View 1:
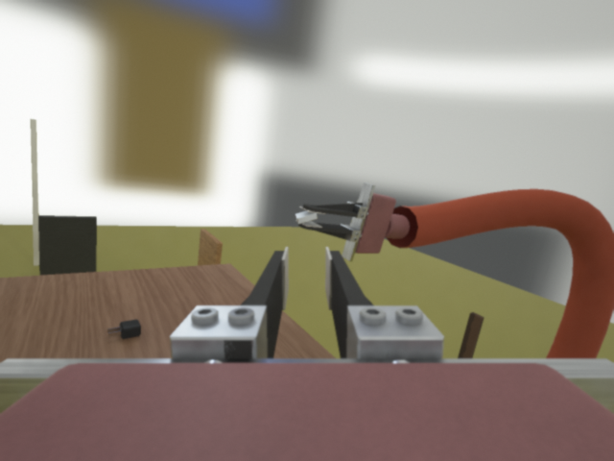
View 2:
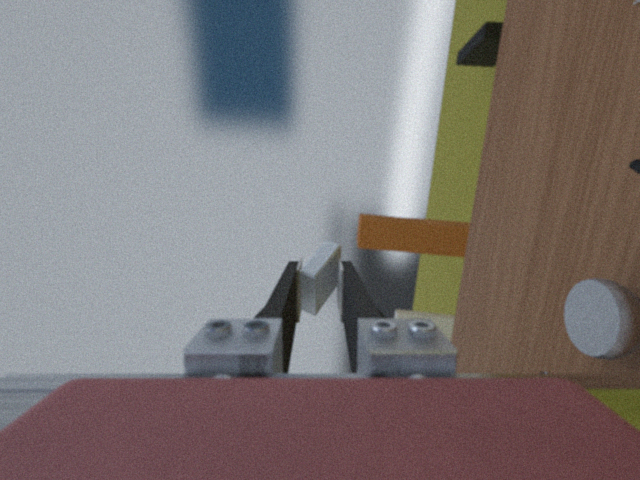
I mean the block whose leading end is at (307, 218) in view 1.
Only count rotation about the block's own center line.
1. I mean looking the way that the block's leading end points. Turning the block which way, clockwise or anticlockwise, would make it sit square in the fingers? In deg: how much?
28.9° anticlockwise
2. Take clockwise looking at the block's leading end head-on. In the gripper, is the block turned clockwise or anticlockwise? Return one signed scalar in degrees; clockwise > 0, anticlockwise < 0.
-28.9
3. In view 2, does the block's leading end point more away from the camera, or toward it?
away
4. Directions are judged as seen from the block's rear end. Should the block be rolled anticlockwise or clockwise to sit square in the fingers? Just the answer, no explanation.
anticlockwise
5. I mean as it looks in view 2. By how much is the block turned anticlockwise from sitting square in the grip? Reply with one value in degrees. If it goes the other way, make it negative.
-28.9
